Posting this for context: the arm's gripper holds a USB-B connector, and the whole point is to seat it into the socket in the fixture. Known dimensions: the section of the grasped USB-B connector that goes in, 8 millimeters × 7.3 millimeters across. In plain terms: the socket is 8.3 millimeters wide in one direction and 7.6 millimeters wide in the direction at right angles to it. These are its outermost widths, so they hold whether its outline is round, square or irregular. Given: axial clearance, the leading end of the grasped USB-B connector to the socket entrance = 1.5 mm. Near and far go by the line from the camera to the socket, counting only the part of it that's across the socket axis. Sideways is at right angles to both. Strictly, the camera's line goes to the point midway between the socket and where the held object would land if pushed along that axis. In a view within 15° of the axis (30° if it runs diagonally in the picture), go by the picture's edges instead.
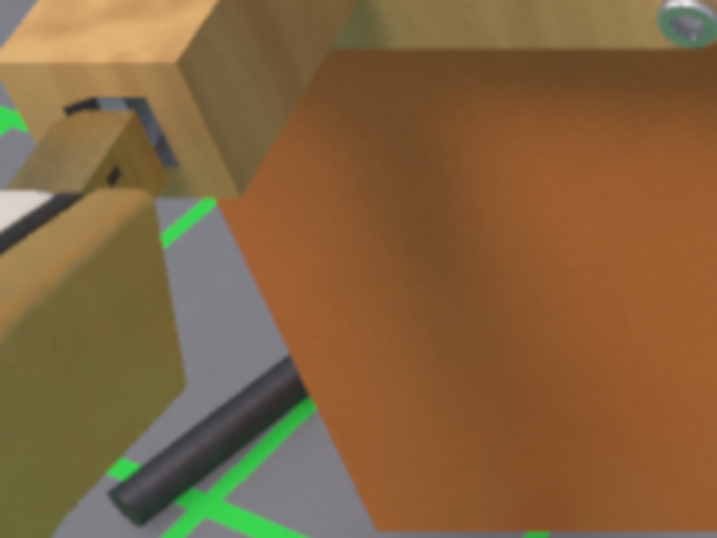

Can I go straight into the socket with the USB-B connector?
Yes. It's lined up and straight, so slide it straight in.

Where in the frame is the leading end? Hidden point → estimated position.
[110, 143]

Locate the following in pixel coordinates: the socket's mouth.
[118, 132]

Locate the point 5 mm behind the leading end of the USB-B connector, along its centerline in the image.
[81, 185]

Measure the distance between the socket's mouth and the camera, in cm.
20.9 cm

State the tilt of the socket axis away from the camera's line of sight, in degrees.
52

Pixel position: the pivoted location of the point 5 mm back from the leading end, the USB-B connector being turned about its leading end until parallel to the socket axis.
[81, 185]

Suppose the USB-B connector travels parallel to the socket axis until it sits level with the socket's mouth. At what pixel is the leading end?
[118, 131]

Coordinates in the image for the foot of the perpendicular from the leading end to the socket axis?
[110, 144]
